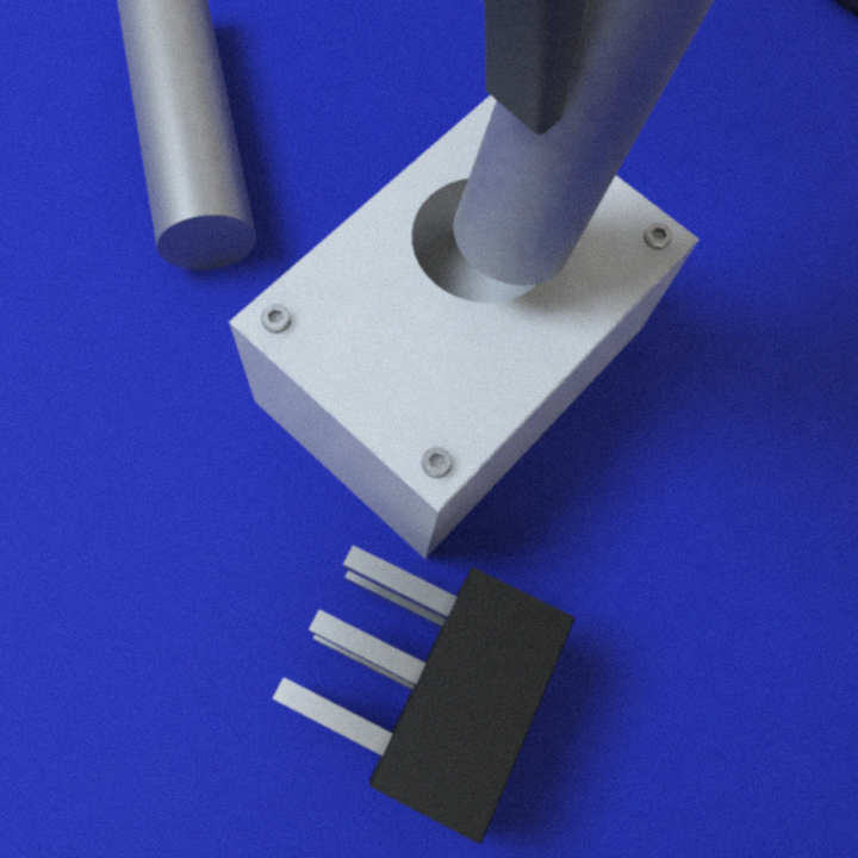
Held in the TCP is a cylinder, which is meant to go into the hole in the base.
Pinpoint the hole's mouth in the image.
(483, 238)
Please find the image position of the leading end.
(512, 235)
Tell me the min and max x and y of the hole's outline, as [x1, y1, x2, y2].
[411, 178, 555, 302]
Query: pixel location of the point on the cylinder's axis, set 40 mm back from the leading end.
(606, 29)
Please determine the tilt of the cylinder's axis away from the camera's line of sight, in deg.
43 deg
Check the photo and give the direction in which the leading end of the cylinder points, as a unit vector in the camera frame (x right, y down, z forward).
[-0.20, 0.45, 0.87]
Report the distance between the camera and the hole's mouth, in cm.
15.7 cm
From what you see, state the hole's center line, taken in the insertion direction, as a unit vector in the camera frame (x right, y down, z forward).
[-0.06, 0.34, 0.94]
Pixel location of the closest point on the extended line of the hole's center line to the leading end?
(489, 211)
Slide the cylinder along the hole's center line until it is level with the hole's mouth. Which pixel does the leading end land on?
(505, 261)
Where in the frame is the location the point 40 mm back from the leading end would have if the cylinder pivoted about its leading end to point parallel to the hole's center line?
(562, 54)
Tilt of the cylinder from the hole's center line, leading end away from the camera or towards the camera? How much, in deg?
Towards, 9 deg
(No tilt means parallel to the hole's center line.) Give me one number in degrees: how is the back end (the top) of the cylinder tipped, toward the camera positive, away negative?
-9°
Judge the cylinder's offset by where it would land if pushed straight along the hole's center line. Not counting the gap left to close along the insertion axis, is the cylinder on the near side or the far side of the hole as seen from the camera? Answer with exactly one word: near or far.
near
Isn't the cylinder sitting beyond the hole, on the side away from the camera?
No
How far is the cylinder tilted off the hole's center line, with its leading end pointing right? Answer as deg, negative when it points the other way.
-6
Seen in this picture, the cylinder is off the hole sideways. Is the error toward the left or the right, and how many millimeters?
Toward the right, 4.5 mm
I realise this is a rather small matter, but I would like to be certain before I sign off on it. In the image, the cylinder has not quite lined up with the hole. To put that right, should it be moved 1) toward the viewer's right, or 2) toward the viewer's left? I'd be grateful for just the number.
2
